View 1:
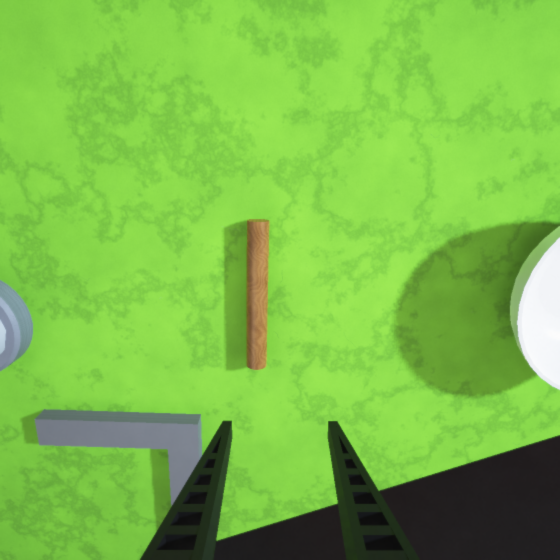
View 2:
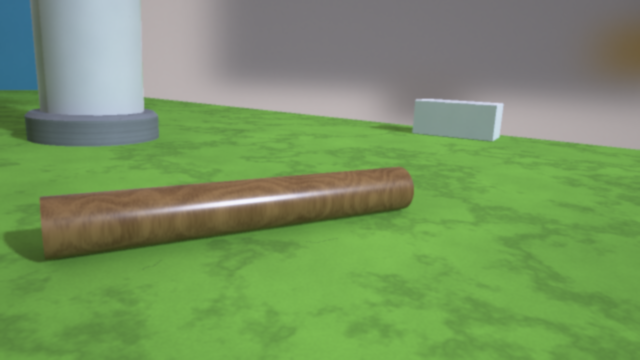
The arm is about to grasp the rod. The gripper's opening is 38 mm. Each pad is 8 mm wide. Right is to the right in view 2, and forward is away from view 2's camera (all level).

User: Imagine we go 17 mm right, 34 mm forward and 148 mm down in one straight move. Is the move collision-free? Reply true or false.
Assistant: true
